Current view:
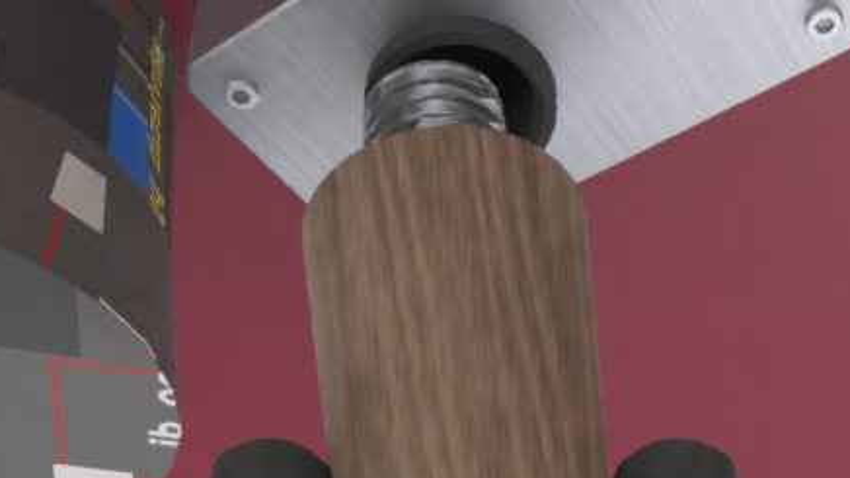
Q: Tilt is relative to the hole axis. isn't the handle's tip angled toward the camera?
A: yes
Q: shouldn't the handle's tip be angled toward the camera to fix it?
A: no
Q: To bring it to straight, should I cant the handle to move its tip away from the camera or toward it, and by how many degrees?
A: Tip away from the camera, 2°
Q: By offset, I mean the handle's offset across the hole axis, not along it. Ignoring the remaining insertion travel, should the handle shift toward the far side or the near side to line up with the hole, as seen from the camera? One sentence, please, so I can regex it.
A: It should shift toward the far side.
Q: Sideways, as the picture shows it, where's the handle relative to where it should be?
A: Too far left
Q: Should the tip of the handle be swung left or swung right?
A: It should be swung right.
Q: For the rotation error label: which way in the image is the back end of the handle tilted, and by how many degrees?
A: Right, 6°
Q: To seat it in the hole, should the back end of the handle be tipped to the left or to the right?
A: left
